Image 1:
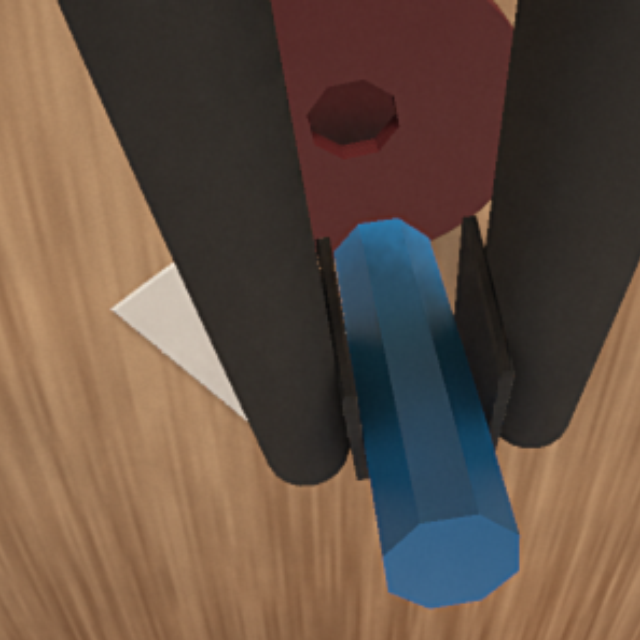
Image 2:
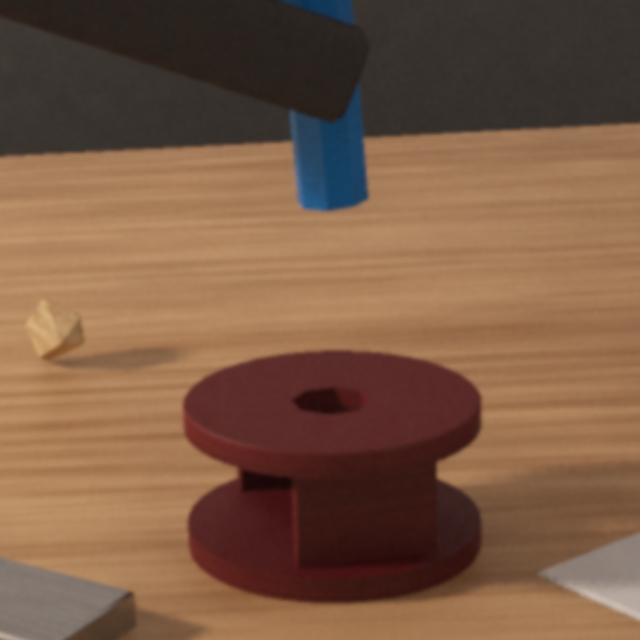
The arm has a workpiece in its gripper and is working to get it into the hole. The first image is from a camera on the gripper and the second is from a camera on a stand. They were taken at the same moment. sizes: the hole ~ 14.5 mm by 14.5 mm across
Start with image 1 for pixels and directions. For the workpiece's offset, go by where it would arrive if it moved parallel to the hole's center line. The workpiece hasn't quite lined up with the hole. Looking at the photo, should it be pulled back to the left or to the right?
It should be pulled back to the right.
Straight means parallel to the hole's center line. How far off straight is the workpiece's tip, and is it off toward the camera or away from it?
4°, away from the camera
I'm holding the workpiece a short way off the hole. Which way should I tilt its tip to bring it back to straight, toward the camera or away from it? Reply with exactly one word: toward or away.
toward
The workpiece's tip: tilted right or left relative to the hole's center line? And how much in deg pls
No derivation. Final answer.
0°
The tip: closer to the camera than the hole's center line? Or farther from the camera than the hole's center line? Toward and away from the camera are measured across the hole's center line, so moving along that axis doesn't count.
Farther
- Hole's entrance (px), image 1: [353, 120]
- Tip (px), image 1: [383, 261]
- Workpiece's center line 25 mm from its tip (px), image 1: [409, 374]
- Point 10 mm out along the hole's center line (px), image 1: [360, 147]
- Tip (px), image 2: [333, 200]
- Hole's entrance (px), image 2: [330, 400]
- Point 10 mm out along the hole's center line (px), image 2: [330, 352]
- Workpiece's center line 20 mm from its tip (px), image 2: [324, 98]
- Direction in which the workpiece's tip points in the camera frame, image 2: [0.12, 0.93, 0.34]
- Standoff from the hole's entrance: 40.7 mm
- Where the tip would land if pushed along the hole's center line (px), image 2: [336, 401]
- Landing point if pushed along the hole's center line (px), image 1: [351, 126]
